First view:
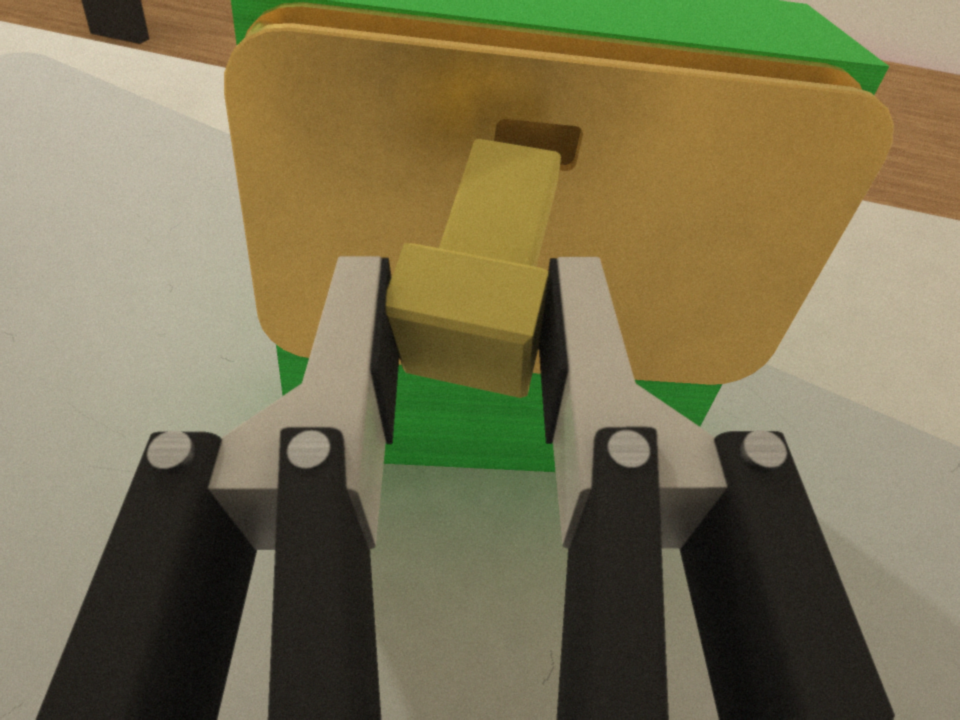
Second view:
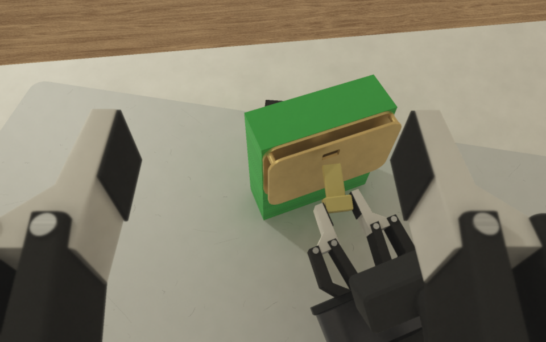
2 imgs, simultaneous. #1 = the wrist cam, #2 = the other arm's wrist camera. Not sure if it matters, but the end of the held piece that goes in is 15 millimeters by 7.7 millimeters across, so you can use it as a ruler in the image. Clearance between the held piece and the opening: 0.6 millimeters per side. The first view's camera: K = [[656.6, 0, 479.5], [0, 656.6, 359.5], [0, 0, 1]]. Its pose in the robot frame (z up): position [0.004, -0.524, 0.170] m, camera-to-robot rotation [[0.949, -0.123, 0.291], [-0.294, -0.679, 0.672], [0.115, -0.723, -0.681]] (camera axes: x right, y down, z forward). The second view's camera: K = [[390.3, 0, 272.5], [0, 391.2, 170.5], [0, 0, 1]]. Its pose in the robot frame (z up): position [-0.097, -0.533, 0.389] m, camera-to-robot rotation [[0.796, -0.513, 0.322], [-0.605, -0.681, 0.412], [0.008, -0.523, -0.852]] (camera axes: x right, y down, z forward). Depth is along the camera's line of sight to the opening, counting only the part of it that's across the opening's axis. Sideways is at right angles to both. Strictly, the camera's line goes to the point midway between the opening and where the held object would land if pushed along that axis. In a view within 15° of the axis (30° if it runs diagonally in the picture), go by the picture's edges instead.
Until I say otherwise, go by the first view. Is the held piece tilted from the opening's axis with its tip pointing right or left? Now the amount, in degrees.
19° right
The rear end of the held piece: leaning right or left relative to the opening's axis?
Left
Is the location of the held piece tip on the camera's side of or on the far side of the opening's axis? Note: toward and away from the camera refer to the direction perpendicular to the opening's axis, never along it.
Camera's side
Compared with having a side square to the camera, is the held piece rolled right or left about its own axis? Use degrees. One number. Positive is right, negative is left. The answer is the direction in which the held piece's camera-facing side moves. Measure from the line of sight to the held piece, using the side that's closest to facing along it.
-10
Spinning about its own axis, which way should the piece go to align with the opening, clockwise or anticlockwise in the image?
It should go clockwise.
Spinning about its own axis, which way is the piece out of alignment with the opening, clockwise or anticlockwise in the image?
It's out anticlockwise.
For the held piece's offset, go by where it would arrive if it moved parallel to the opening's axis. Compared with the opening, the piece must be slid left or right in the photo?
Right
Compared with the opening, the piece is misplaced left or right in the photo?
Left
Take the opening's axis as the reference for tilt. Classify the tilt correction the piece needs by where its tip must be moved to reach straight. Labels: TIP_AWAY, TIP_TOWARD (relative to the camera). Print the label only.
TIP_AWAY
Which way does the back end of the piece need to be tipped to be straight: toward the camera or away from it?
The back end needs to be tipped toward the camera.
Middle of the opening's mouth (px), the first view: (536, 145)
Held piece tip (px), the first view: (516, 161)
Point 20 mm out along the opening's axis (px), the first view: (547, 200)
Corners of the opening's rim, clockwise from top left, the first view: (497, 117), (584, 126), (574, 171), (490, 163)
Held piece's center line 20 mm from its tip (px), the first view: (489, 256)
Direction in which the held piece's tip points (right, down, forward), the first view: [0.24, -0.88, 0.41]
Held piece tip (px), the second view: (331, 164)
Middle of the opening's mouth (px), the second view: (330, 154)
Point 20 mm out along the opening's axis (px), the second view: (341, 173)
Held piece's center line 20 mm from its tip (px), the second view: (334, 189)
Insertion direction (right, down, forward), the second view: [-0.37, -0.79, 0.48]
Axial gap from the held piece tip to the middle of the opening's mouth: 10 mm
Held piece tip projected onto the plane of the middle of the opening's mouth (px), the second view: (326, 155)
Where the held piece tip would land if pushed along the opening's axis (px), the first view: (513, 135)
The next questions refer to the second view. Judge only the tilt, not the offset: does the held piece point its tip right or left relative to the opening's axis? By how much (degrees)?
21° right
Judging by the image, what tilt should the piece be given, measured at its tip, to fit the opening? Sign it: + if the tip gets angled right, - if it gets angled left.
-21°
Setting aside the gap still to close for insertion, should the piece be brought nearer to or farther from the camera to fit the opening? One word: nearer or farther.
farther
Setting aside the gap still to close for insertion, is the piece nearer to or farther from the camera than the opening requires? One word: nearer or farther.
nearer
